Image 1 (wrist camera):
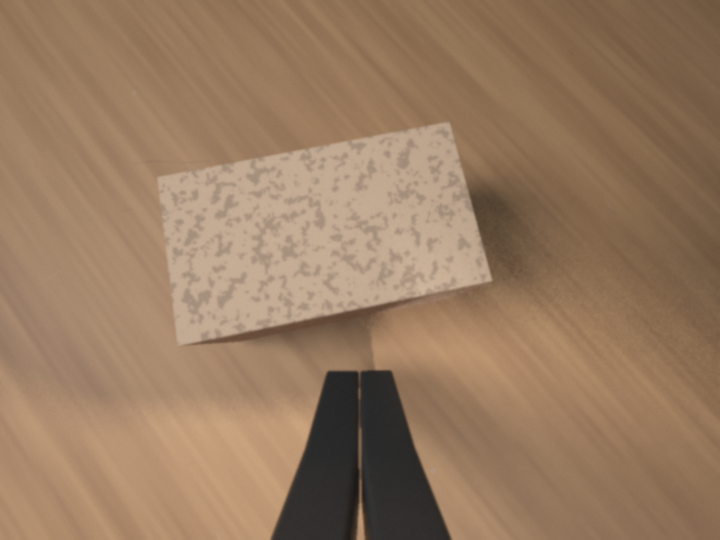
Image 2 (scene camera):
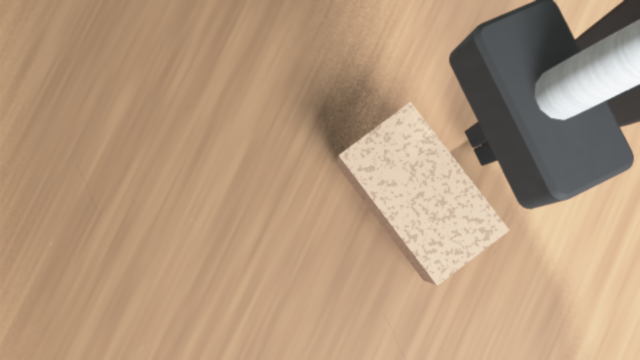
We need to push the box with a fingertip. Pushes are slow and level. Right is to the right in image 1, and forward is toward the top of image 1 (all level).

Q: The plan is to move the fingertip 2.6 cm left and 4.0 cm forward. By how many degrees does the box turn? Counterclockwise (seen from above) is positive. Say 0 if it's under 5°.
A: -36

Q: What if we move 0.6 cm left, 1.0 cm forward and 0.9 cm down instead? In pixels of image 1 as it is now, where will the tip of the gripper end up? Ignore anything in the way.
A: (340, 355)

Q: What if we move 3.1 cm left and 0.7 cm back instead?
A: (240, 421)

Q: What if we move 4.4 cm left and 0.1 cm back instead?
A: (192, 397)

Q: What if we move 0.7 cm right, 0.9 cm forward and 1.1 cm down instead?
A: (381, 359)

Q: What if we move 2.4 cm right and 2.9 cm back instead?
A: (454, 512)
